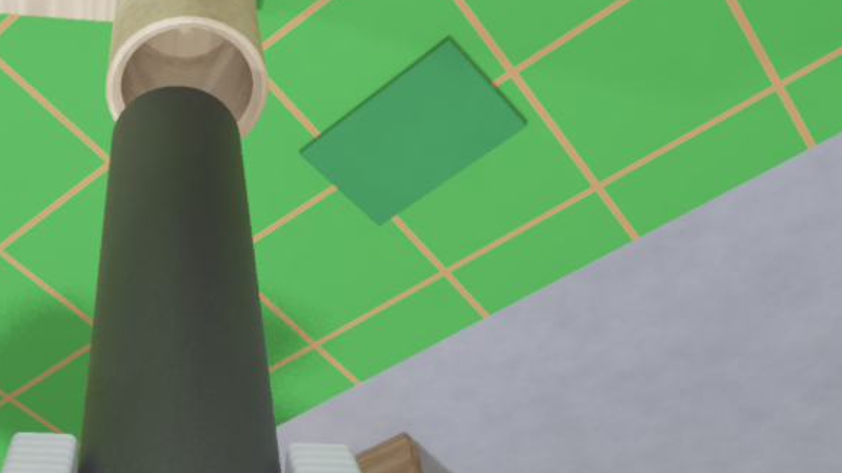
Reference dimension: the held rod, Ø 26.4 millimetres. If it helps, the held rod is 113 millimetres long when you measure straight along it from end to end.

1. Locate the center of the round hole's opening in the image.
(186, 92)

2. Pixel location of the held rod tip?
(175, 143)

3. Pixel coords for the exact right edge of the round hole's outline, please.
(253, 91)

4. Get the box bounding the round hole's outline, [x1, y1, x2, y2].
[120, 31, 253, 148]

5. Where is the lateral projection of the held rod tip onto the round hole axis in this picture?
(187, 121)

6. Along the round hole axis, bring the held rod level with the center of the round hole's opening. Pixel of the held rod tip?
(175, 114)

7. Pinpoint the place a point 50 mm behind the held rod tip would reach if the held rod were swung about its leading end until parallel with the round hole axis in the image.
(176, 314)

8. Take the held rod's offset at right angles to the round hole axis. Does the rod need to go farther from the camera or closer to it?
Closer to the camera, by 5.3 mm.

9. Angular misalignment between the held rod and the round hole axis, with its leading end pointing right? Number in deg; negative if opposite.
0

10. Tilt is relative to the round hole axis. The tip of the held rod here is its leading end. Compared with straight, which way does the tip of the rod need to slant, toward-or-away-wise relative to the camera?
Toward the camera
